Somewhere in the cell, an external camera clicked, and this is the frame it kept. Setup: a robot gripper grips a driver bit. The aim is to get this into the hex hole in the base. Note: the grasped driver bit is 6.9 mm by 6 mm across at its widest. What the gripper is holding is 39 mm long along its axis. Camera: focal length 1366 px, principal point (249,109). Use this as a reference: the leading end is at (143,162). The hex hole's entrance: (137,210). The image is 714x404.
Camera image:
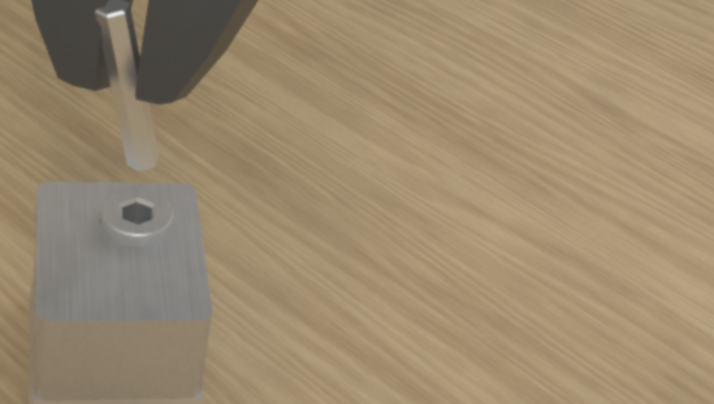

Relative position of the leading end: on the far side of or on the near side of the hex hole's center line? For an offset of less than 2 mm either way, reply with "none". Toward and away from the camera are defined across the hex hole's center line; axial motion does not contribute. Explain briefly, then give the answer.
Leading end at (143,162), hex hole at (137,210)
Gap along the axis ≈ 13.0 mm
Pushed straight in, it lands at (139,209)
Its miss has a component of 1.6 px to the far side
Scale that way ≈ 3.08 px/mm
Offset = 1.6 / 3.08 = 0.5 mm
Answer: none

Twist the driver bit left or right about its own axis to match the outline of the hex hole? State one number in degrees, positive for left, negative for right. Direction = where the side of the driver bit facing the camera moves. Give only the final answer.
-19

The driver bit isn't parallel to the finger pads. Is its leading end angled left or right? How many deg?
Right, 11°

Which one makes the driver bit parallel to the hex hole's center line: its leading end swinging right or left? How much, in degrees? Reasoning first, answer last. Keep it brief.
Leading end at (143,162)
30 mm back along its center line: (119,44)
If it were straight, that would be at (154,42)
The difference has a component of 33.8 px left
At about 5.16 px/mm, that's 33.8 / 5.16 = 6.6 mm
Its back end leans asin(6.6 / 30) = 13° that way, so its leading end points right
Answer: Left, 13°

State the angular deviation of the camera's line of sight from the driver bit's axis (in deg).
51°

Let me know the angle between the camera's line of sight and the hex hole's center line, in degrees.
49°

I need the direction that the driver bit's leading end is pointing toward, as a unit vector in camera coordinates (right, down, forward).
[0.11, 0.79, 0.61]
